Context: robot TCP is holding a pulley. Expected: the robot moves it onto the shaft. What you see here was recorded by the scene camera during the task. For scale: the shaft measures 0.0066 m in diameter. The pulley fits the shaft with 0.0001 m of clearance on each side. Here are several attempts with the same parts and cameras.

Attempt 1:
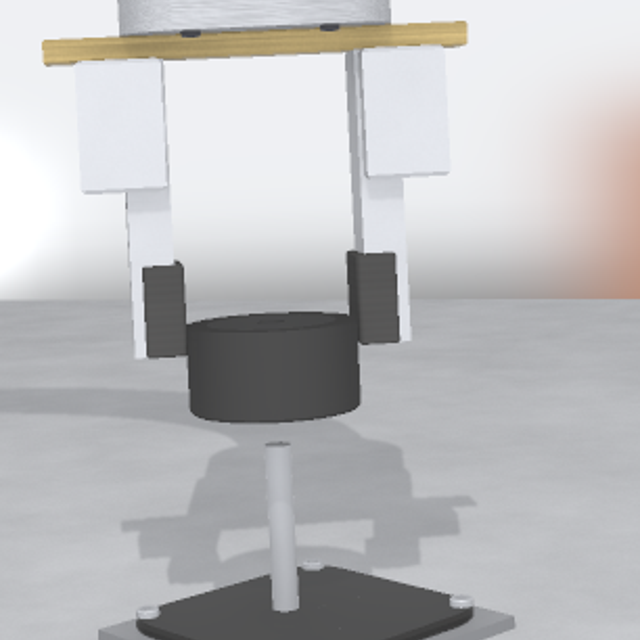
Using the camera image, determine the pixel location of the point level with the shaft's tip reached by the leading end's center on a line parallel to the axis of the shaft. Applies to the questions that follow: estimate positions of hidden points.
(277, 444)

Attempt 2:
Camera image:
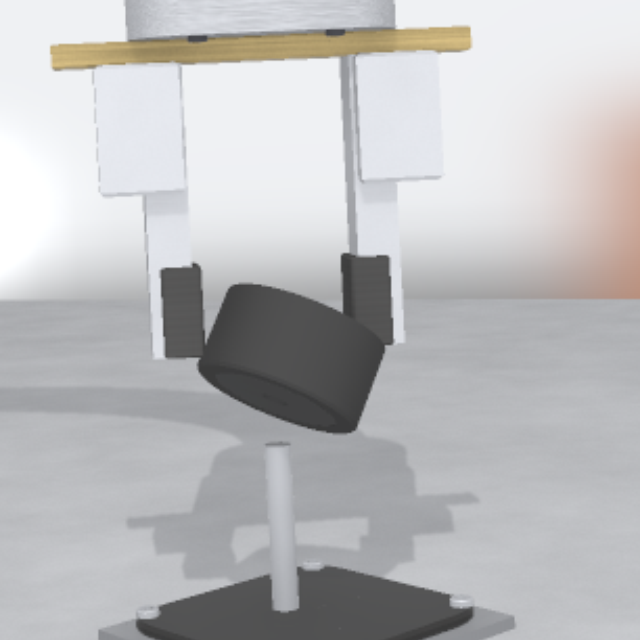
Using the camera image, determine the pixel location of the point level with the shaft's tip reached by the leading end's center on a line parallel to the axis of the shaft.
(277, 444)

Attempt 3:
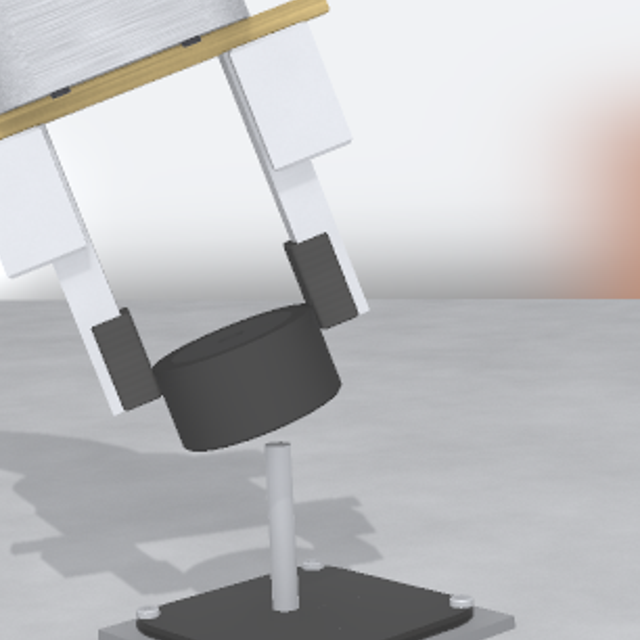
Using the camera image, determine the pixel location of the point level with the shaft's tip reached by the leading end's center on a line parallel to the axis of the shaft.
(264, 443)

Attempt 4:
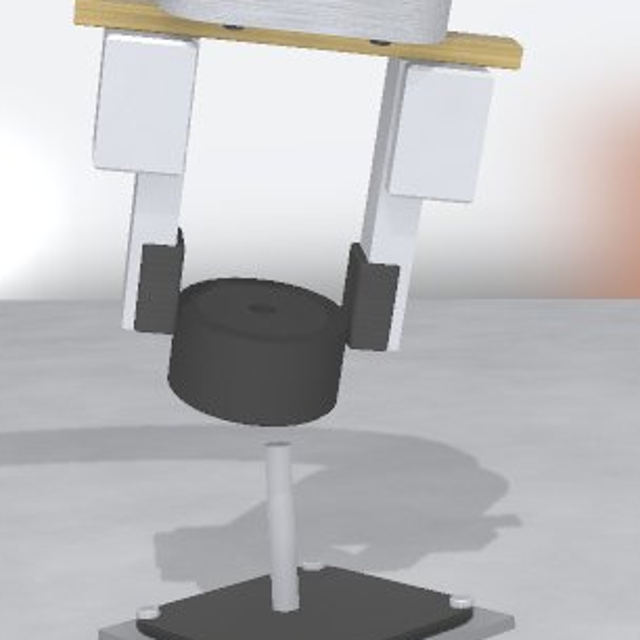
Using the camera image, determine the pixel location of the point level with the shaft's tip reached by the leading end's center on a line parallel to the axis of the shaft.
(254, 444)

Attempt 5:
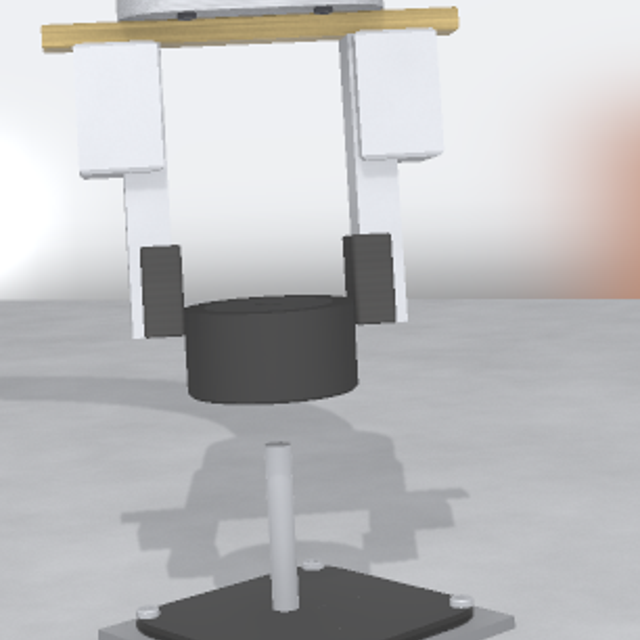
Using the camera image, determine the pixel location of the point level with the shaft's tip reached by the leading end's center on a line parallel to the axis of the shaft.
(276, 442)

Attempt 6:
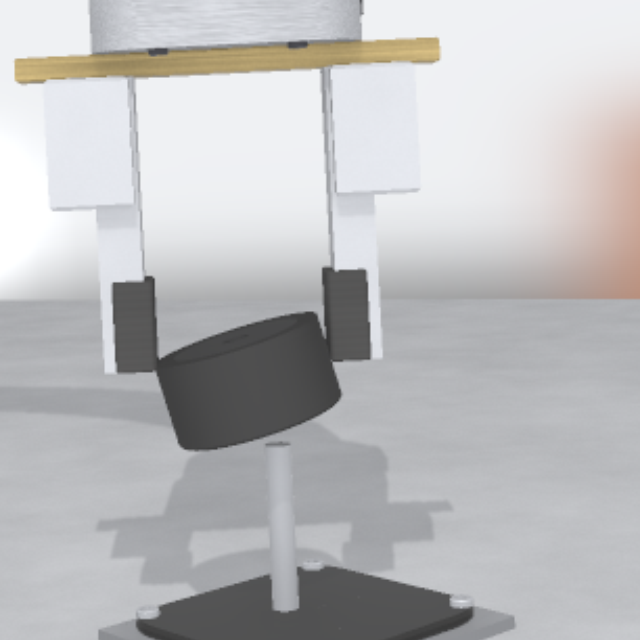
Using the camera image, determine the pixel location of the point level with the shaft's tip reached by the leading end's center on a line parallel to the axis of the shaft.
(262, 443)

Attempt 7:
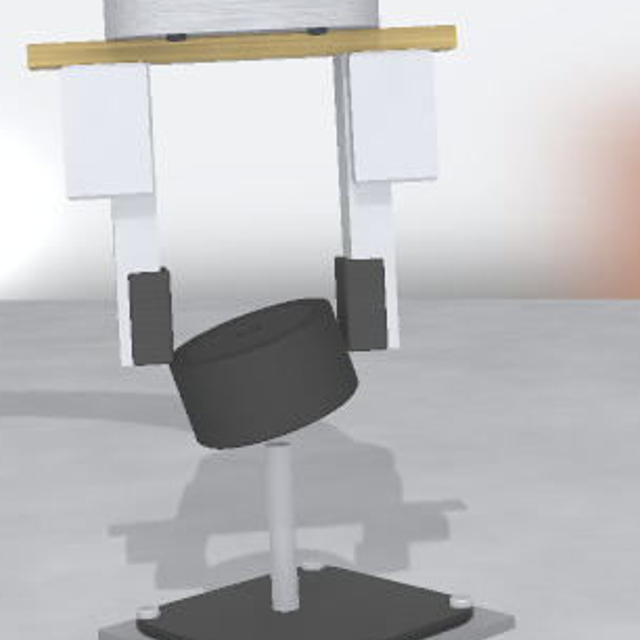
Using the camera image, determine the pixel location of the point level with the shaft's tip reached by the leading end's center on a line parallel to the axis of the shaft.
(280, 445)

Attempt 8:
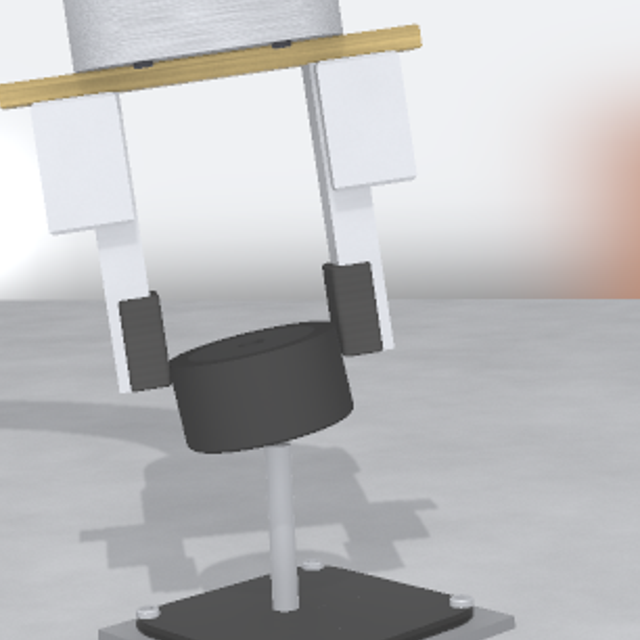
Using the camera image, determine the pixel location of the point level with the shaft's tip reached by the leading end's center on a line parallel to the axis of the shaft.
(272, 444)
